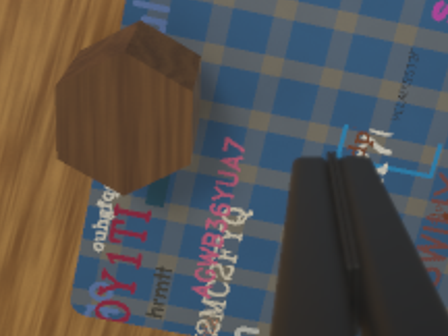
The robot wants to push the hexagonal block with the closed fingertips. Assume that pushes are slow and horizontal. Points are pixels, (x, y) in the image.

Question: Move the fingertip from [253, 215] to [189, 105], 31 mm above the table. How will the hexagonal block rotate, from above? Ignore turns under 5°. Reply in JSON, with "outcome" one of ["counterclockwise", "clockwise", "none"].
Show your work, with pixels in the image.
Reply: In the image, it goes mostly up.
The center of mass is at [132, 104]. Projected to the push's height, it's at [128, 114].
The push's line passes right of the center of mass.
Pushing up, right of the center of mass, turns it counterclockwise.
Answer: {"outcome": "counterclockwise"}
